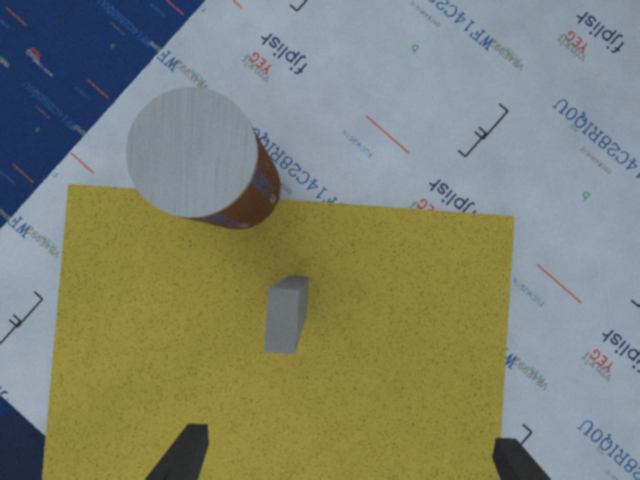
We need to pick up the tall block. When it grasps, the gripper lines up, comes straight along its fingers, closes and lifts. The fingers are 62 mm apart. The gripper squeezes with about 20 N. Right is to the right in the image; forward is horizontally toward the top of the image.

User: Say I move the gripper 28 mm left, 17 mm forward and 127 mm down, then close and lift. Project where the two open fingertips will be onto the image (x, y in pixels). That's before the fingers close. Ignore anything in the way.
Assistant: (219, 297) and (343, 302)

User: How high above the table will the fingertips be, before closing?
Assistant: 120 mm

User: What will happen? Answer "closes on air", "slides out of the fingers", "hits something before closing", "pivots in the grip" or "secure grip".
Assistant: secure grip
